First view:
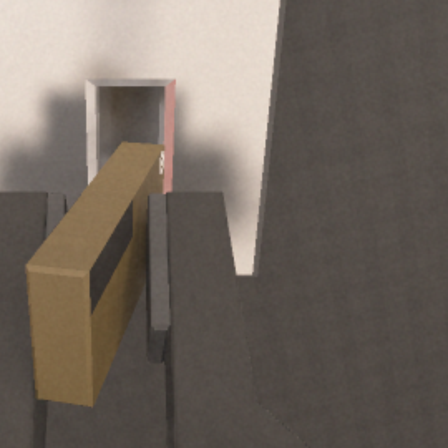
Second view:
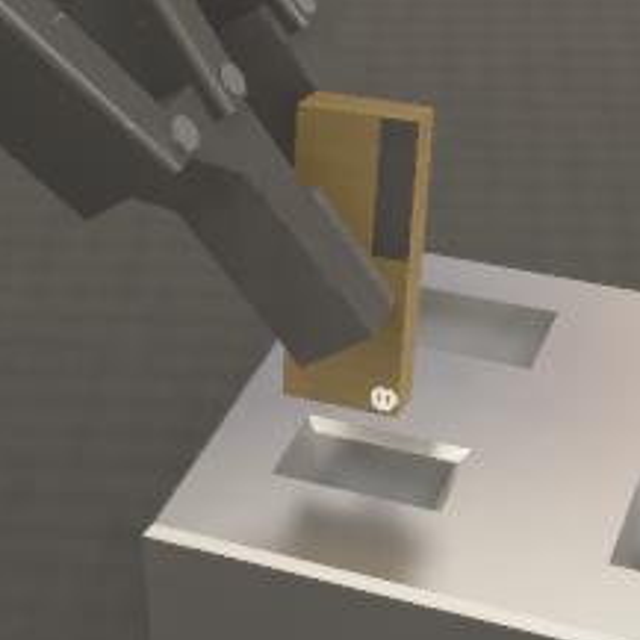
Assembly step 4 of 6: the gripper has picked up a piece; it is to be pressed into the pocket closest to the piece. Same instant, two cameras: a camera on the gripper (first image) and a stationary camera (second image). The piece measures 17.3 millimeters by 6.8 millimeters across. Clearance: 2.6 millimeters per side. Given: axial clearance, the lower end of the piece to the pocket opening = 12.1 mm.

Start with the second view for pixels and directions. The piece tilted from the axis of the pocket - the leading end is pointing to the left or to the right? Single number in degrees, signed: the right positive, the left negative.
-4

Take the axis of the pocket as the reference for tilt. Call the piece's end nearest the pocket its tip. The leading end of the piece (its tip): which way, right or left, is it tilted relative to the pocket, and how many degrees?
Left, 4°

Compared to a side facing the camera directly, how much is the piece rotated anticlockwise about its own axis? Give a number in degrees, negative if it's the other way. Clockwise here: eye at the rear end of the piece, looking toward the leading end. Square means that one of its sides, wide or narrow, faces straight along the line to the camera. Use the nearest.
-18

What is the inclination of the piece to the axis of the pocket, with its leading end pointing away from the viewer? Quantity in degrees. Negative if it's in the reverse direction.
-13

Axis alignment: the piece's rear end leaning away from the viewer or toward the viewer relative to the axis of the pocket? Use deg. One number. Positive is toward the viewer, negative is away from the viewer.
-13

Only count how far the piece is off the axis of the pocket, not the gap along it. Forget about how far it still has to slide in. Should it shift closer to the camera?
No

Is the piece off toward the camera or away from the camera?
toward the camera
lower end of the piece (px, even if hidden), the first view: [143, 193]
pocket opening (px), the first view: [130, 152]
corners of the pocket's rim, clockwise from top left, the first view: [94, 88], [165, 88], [162, 211], [97, 211]
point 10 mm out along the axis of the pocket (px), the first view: [130, 171]
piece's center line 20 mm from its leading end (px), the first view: [113, 246]
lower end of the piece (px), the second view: [346, 399]
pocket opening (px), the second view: [371, 461]
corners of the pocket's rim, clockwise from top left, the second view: [314, 422], [457, 453], [432, 503], [285, 469]
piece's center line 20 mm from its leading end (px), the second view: [355, 268]
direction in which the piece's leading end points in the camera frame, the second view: [-0.04, 0.94, 0.35]
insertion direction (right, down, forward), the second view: [0.04, 0.84, 0.54]
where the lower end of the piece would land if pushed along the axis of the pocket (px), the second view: [347, 465]
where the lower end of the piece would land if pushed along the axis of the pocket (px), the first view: [141, 169]

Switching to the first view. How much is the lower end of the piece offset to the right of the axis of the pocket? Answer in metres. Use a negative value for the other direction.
0.0019

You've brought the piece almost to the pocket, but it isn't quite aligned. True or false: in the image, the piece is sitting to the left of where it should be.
False
